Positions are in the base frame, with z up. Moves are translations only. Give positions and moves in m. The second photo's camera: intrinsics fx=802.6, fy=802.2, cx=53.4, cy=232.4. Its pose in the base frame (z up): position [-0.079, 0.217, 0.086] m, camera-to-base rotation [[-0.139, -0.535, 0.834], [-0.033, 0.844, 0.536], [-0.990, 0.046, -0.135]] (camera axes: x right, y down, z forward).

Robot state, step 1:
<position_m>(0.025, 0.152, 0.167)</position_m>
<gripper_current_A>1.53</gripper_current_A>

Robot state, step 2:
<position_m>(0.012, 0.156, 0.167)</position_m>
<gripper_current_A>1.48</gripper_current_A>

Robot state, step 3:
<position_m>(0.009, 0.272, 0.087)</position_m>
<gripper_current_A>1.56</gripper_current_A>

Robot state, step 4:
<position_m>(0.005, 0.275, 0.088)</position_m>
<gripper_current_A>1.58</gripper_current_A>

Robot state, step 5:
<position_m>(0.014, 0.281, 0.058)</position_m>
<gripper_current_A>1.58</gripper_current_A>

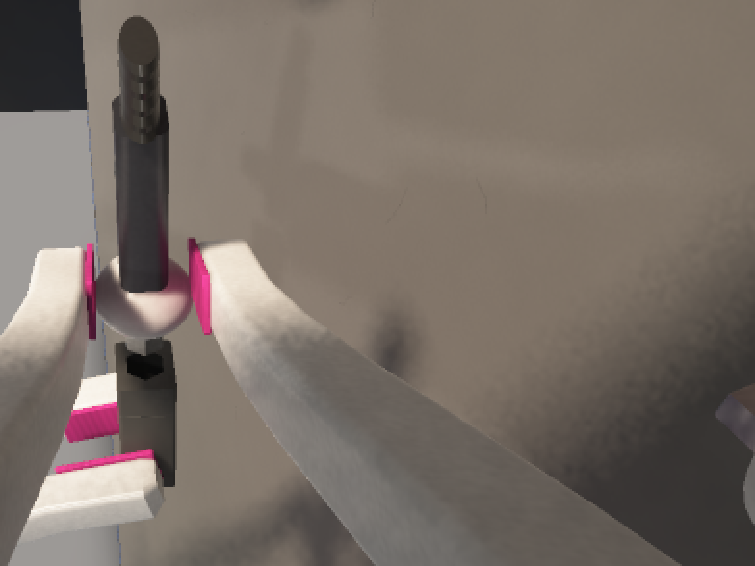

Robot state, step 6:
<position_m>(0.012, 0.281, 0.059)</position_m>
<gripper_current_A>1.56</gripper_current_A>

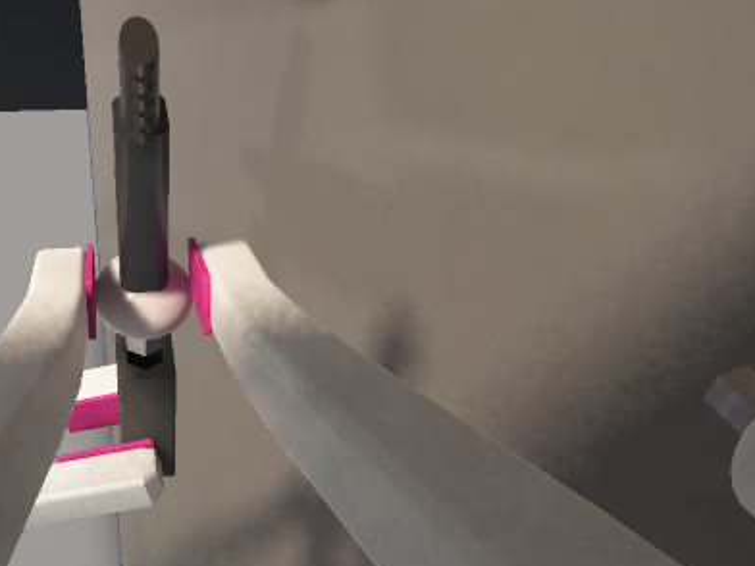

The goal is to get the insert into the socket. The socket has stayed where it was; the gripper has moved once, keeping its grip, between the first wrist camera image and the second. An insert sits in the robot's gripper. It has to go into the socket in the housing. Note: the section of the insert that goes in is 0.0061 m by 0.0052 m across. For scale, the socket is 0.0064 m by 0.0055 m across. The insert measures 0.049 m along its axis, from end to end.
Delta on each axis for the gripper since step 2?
(0.000, 0.125, -0.108)
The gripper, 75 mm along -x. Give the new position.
(-0.063, 0.281, 0.059)
